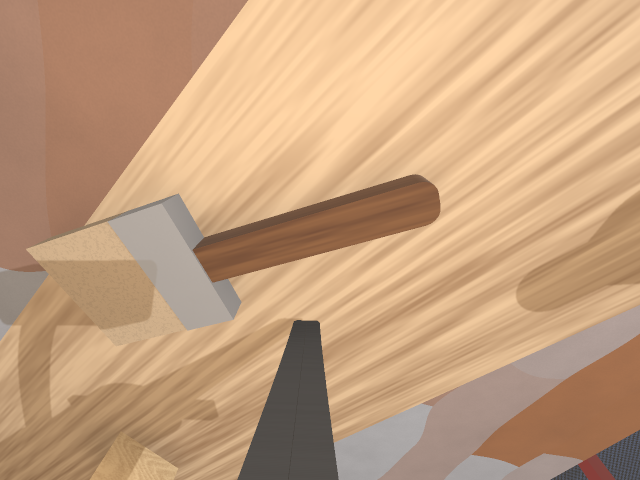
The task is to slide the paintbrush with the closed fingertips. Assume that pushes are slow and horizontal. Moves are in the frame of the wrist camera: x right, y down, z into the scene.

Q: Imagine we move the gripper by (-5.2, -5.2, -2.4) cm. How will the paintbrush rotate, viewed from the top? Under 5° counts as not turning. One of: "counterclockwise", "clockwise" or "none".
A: counterclockwise

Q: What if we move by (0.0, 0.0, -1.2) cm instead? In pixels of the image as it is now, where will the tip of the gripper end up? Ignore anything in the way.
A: (305, 331)

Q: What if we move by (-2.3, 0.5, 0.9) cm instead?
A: (265, 326)
